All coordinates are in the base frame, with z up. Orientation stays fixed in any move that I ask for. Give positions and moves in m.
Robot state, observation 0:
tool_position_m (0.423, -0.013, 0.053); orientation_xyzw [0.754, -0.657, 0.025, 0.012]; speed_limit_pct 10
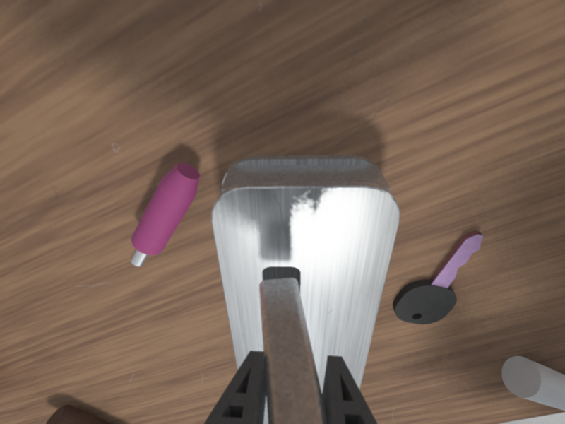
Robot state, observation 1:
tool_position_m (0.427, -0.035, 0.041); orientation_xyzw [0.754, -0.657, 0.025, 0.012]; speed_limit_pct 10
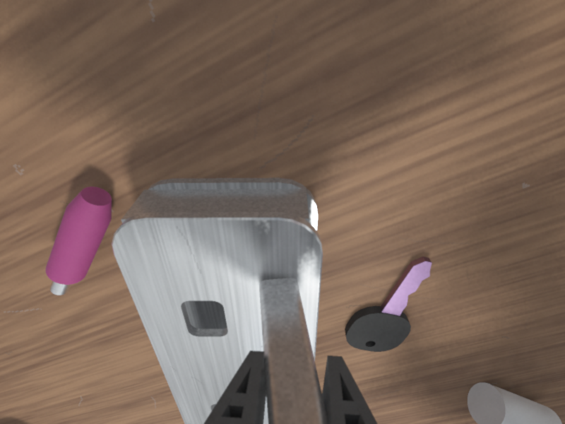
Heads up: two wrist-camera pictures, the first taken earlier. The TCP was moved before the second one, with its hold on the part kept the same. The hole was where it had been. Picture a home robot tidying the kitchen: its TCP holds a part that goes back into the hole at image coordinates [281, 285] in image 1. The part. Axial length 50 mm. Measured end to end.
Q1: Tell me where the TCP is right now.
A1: (0.427, -0.035, 0.041)
